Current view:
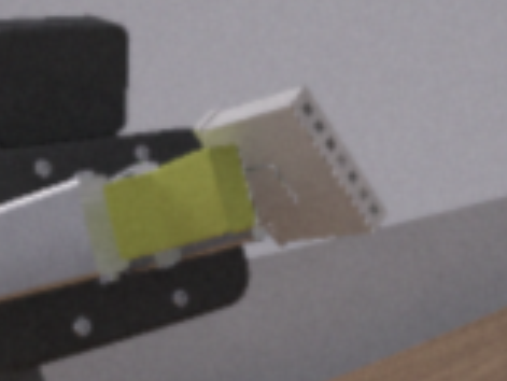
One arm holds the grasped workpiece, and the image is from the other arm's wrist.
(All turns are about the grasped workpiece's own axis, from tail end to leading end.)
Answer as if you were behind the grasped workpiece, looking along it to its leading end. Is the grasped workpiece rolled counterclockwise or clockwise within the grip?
clockwise
